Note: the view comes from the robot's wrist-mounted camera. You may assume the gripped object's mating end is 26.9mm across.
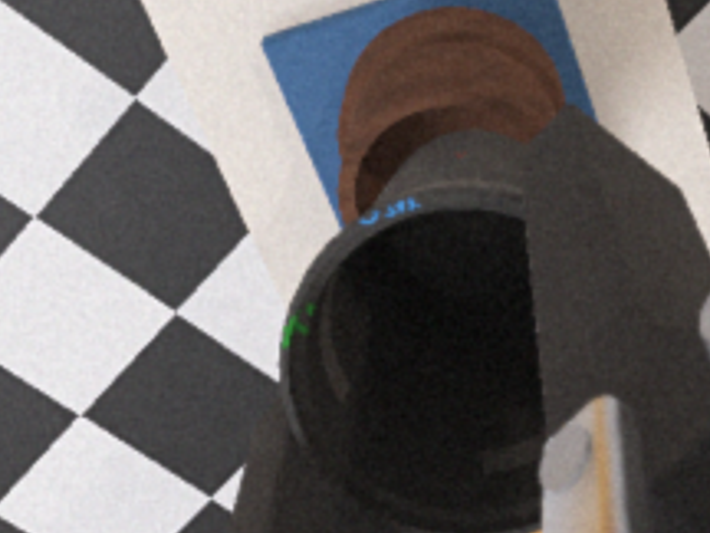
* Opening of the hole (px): (453, 194)
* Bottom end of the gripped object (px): (475, 218)
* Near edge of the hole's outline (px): (452, 105)
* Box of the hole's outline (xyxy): [354, 106, 551, 278]
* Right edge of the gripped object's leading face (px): (567, 219)
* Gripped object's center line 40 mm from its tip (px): (465, 354)
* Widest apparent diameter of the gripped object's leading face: 182 px
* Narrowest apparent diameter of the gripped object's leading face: 173 px
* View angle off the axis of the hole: 31 degrees
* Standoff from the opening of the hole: 12.7 mm
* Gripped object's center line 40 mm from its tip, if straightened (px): (480, 414)
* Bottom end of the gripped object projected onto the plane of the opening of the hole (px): (474, 174)
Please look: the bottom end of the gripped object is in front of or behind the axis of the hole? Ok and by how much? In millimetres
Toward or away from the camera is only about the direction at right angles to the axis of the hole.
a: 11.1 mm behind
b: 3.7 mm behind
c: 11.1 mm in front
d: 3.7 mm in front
d
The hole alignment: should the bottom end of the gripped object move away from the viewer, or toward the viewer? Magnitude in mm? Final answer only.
Away, 3.7 mm
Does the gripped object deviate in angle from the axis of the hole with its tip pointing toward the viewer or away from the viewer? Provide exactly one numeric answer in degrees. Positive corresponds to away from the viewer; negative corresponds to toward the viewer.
+11
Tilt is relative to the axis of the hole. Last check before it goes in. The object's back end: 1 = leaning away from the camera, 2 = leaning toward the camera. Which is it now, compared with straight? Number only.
2
